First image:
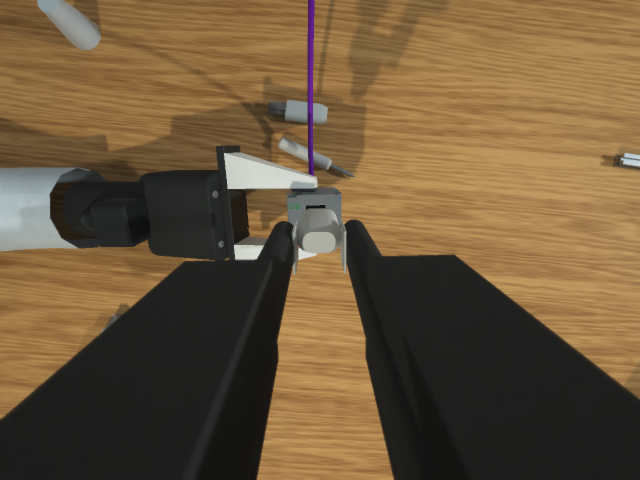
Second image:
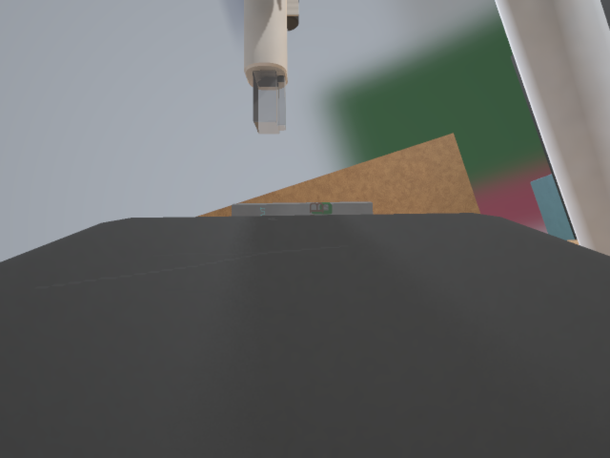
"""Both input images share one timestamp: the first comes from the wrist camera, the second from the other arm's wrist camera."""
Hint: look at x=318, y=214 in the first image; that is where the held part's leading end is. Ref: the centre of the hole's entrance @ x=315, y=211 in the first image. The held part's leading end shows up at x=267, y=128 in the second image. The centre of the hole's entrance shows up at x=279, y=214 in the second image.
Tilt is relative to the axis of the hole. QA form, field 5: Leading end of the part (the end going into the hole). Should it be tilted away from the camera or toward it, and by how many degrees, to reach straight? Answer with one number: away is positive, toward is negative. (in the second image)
-3°

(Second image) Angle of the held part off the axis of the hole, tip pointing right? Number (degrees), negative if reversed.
0

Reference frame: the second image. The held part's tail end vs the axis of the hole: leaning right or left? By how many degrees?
0°
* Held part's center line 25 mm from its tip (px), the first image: x=318, y=225
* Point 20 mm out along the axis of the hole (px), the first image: x=317, y=218
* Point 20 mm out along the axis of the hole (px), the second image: x=278, y=146
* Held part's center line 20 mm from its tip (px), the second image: x=266, y=62
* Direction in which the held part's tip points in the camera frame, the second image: [0.01, 1.00, -0.05]
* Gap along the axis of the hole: 25.8 mm
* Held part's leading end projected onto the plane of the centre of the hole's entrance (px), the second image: x=267, y=214
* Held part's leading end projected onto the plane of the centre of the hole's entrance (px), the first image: x=316, y=205

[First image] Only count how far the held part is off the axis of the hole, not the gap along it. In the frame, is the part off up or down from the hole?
up

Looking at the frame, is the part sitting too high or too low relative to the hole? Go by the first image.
Too high
